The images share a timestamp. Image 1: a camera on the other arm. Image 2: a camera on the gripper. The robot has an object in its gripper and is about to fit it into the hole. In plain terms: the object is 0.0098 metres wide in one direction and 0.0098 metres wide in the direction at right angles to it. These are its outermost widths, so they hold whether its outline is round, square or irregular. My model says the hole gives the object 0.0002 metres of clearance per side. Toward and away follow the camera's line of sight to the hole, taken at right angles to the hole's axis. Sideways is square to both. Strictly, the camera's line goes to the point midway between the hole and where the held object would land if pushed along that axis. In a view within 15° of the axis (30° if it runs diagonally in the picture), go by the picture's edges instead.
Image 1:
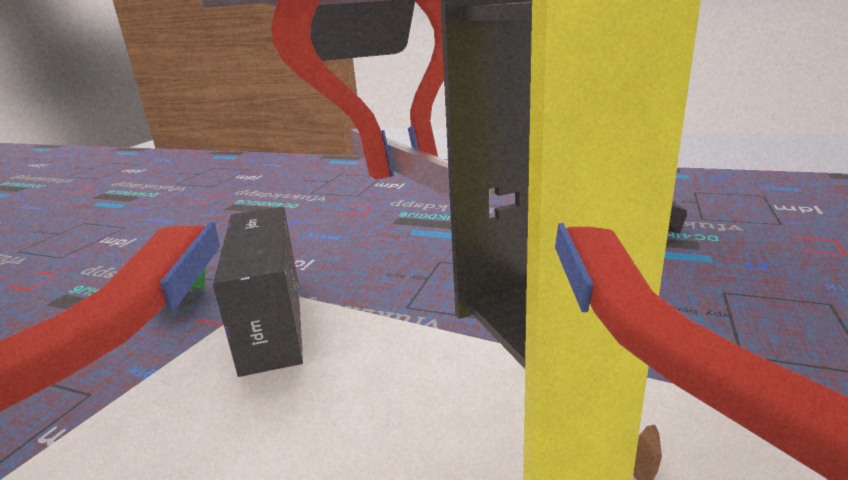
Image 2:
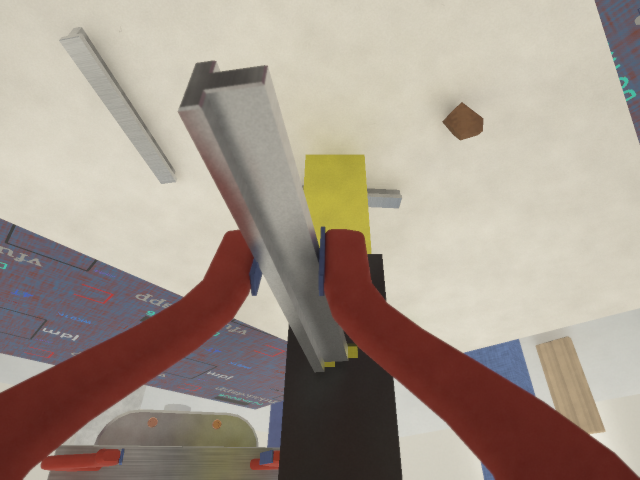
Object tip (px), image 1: (486, 190)
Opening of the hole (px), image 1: (500, 199)
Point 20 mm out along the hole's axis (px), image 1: (469, 181)
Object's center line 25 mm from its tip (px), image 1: (441, 171)
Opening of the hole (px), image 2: (340, 350)
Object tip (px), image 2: (331, 355)
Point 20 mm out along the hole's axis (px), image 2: (342, 321)
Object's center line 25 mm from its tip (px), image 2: (317, 317)
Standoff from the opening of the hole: 3.0 mm
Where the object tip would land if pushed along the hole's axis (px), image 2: (331, 358)
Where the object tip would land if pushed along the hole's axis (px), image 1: (491, 192)
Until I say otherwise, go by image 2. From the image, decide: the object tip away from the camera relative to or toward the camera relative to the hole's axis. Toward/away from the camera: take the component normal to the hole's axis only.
Toward
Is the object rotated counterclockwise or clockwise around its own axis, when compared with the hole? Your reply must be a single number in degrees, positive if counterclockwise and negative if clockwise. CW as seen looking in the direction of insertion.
0
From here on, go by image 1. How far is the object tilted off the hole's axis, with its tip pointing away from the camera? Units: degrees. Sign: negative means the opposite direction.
+7
